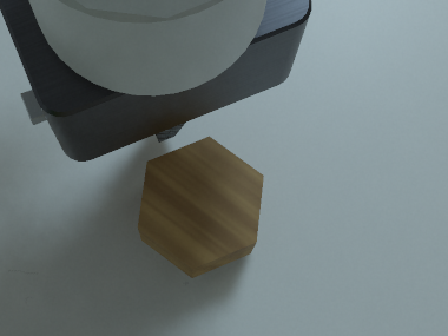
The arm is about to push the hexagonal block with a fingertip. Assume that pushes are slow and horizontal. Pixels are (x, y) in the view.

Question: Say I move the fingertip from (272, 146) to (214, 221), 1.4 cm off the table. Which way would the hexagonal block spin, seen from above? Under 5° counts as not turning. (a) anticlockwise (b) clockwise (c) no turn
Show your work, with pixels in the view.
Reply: In the view, it goes mostly down.
The center of mass is at (200, 209).
The push's line passes right of the center of mass.
Pushing down, right of the center of mass, turns it clockwise.
Answer: b
